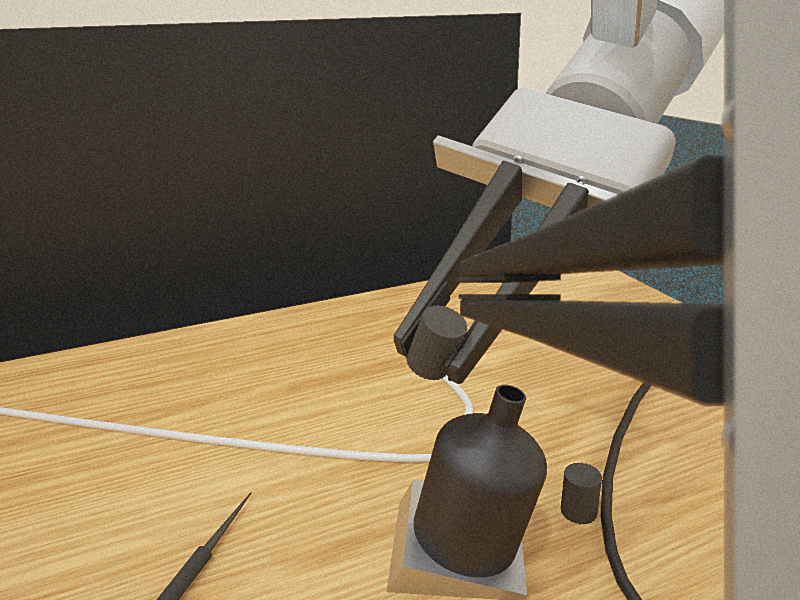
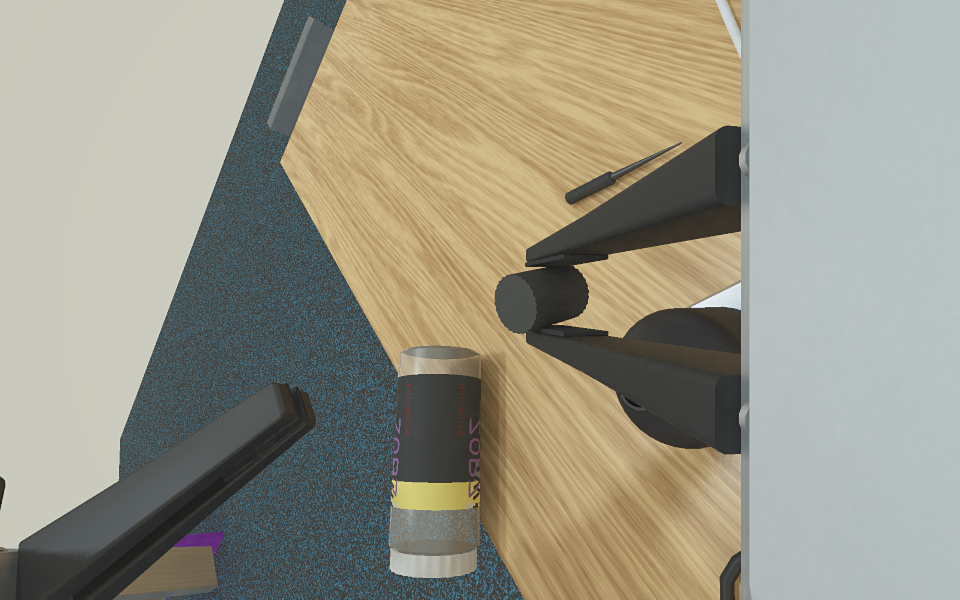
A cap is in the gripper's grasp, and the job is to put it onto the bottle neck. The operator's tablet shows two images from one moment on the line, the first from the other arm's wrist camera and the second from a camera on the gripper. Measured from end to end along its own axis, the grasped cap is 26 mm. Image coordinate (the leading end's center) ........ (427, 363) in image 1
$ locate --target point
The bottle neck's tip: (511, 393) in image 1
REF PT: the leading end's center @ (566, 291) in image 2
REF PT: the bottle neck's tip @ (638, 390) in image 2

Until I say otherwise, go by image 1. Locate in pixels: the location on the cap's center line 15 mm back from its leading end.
(437, 339)
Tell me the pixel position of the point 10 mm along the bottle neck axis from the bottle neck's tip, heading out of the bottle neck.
(517, 375)
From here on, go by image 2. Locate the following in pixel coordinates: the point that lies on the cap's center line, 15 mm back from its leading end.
(537, 298)
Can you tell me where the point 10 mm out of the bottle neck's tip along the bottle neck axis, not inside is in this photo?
(624, 394)
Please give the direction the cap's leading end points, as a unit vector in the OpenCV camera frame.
[0.76, -0.18, 0.62]
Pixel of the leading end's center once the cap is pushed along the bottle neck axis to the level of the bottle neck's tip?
(579, 291)
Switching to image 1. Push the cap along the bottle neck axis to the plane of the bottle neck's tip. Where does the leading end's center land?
(423, 379)
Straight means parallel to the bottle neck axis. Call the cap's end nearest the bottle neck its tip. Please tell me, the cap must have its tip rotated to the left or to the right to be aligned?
To the right.
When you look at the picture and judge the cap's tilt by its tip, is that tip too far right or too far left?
The tip is too far left.
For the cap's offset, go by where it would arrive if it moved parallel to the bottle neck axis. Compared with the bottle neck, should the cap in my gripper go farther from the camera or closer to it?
It should go farther from the camera.
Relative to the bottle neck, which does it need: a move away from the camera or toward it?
away
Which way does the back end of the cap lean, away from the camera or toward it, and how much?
Toward the camera, 11.4 degrees.
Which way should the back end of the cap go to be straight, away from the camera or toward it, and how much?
Away from the camera, 11.4 degrees.
